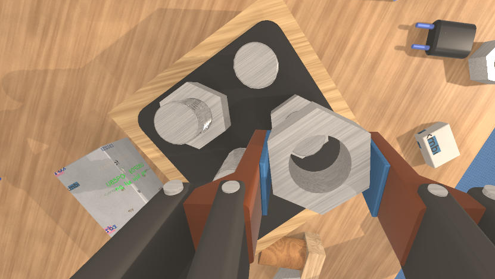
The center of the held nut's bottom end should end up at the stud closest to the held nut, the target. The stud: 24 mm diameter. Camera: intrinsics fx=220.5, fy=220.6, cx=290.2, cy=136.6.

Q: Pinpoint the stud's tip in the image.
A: (305, 137)
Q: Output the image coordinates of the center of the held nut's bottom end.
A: (314, 148)
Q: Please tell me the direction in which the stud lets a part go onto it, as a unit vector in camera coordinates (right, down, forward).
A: [-0.08, -0.23, 0.97]
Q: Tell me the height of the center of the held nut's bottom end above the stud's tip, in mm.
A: 22.1
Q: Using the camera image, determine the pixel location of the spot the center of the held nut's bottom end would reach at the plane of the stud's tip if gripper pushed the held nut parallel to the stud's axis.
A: (307, 137)
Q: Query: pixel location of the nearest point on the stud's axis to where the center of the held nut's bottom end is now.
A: (312, 148)
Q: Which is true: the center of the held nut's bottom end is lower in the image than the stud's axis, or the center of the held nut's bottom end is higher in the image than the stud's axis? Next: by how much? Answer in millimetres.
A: 0.1 mm lower
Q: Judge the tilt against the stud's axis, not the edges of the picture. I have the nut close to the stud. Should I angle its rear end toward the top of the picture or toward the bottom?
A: Top
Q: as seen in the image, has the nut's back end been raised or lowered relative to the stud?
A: it's been lowered.
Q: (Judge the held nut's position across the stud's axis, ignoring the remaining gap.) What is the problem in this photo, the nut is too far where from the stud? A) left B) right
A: B
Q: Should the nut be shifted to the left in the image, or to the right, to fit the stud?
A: It should be shifted to the left.
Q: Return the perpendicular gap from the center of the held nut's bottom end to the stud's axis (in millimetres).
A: 0.9
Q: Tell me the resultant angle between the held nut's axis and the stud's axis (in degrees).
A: 5
